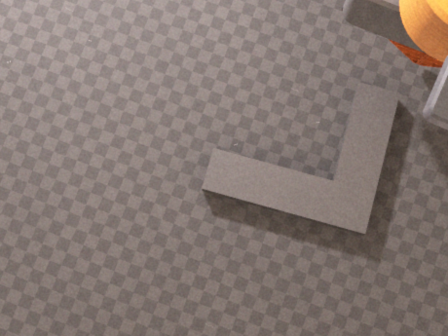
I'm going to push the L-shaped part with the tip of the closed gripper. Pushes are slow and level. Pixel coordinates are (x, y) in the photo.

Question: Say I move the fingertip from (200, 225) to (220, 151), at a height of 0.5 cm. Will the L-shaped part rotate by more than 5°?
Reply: Yes.
